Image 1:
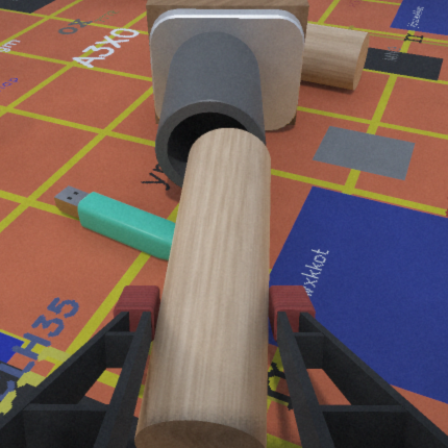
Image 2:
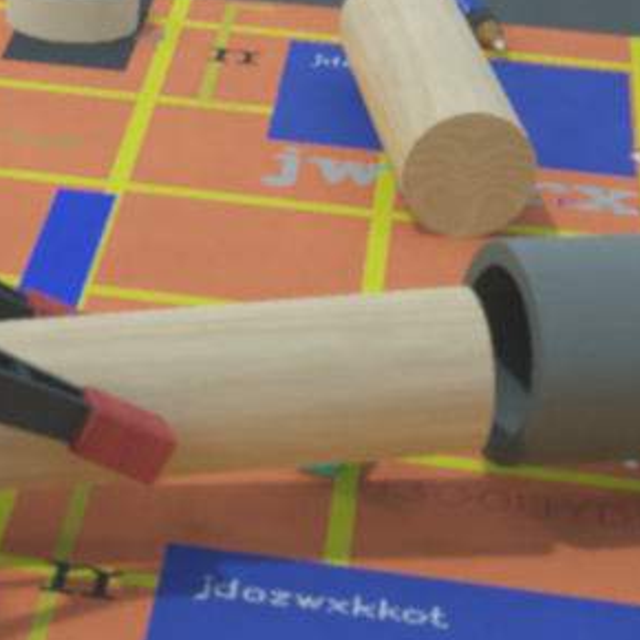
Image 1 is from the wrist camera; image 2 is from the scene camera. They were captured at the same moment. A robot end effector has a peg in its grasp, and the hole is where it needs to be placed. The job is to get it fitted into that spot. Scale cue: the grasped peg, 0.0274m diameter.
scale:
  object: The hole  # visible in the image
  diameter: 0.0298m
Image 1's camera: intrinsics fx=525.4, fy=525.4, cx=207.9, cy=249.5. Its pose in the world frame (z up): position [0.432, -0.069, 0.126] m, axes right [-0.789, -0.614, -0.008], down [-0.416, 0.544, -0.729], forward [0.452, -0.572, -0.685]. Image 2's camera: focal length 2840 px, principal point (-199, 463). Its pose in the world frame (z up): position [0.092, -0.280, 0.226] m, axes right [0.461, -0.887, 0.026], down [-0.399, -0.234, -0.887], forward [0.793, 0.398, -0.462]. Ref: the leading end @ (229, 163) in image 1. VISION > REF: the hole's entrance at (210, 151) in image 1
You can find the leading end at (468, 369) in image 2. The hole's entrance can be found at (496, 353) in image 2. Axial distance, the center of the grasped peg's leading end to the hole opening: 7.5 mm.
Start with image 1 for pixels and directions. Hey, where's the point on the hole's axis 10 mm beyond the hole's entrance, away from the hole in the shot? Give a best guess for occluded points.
(209, 168)
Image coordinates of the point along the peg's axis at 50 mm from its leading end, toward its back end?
(217, 279)
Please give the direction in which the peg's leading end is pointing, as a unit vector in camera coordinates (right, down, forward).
[0.09, -0.73, 0.68]
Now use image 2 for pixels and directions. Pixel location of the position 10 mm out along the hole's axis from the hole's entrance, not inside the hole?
(439, 355)
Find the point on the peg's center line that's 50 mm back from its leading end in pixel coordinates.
(167, 393)
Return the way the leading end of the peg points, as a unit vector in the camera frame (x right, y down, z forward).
[0.99, -0.08, 0.06]
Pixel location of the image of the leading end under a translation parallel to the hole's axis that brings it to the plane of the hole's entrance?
(511, 367)
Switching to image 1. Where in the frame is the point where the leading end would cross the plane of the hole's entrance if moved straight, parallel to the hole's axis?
(229, 150)
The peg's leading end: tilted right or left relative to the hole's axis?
Right
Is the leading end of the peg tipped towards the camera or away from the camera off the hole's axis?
Towards
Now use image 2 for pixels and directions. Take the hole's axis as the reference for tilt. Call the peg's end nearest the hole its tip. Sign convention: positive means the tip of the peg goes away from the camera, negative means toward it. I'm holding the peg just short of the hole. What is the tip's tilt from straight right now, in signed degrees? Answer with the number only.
-4.9
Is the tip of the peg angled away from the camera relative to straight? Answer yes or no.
no
